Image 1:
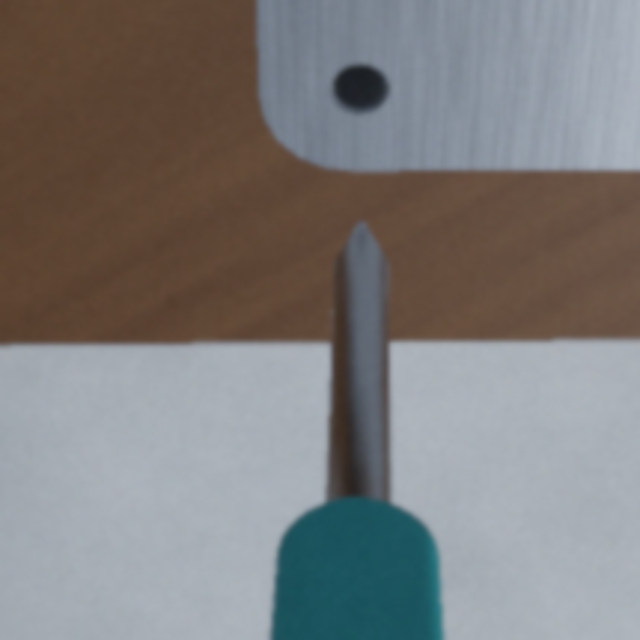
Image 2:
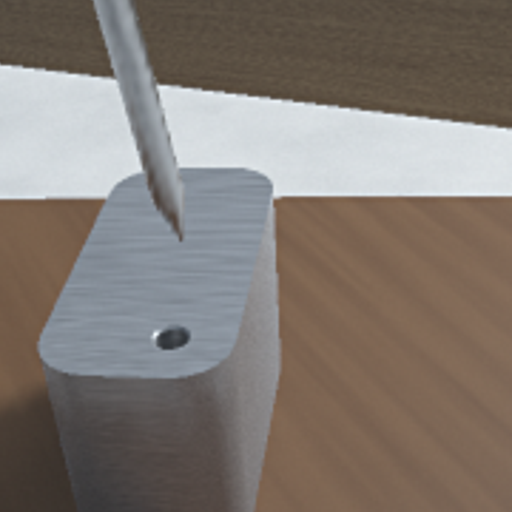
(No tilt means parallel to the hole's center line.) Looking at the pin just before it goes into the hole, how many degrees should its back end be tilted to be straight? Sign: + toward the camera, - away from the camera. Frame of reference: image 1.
-8°
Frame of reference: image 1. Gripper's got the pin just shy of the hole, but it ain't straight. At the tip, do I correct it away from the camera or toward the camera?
Toward
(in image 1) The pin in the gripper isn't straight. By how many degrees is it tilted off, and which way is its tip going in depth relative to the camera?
8°, tip away from the camera
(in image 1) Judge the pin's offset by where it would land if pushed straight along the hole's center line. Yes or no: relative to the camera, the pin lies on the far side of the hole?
Yes
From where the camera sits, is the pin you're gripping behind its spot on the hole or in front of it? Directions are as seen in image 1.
Behind
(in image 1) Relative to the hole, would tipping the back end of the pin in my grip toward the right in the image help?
Yes
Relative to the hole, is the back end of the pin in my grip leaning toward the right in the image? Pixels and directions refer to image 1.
No
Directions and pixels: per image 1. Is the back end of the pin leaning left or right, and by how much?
Left, 2°
